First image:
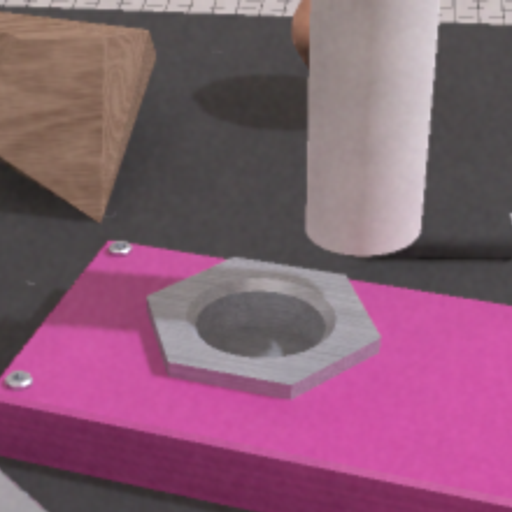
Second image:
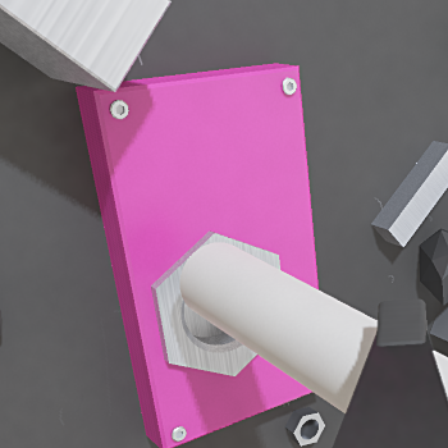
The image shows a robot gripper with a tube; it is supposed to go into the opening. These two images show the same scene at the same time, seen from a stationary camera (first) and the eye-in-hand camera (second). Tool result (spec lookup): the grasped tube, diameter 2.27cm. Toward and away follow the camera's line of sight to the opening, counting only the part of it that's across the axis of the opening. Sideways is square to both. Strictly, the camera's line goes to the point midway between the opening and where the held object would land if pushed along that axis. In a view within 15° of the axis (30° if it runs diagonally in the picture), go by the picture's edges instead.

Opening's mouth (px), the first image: (260, 316)
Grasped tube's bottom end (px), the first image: (362, 227)
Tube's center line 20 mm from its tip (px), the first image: (367, 131)
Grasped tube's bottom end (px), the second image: (215, 279)
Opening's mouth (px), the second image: (225, 307)
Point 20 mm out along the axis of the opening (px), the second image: (256, 325)
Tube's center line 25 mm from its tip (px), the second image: (259, 306)
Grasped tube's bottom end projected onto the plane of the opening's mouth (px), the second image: (188, 265)
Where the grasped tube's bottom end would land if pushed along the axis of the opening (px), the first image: (354, 305)
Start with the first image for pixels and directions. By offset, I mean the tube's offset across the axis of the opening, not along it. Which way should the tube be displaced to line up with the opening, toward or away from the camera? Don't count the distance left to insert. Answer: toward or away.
toward
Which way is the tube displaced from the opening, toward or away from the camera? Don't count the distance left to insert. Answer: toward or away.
away
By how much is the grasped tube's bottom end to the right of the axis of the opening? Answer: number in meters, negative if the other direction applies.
0.0193
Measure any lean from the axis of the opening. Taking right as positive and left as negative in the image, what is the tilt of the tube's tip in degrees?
2.9°
